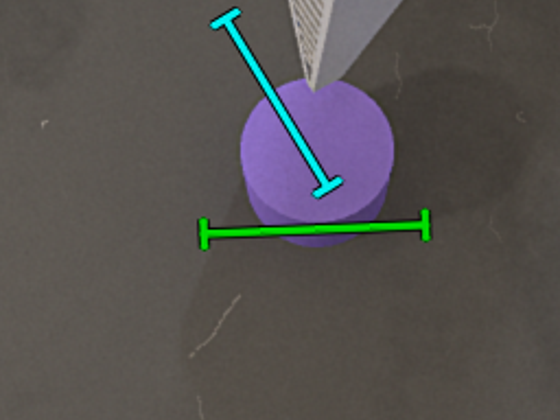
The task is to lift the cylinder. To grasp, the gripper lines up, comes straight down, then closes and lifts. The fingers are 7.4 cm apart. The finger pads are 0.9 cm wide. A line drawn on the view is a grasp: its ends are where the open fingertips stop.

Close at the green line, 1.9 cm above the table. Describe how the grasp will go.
It slips out as the fingers close.
